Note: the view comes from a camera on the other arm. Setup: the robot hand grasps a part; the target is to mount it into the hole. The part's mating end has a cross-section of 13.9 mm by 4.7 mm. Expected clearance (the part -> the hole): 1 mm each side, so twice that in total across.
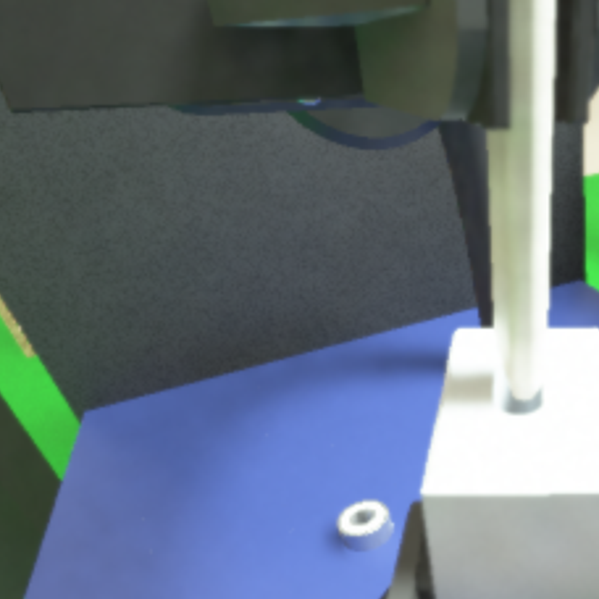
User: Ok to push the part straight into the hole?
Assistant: No. Twist the part 12.8 deg clockwise, as seen from its back end. Then guide it straight in.
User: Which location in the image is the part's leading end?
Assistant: x=519, y=384
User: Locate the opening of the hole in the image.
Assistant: x=518, y=384
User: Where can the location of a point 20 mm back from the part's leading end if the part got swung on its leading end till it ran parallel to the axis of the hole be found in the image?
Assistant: x=517, y=238
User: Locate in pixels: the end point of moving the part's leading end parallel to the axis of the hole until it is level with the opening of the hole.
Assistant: x=519, y=385
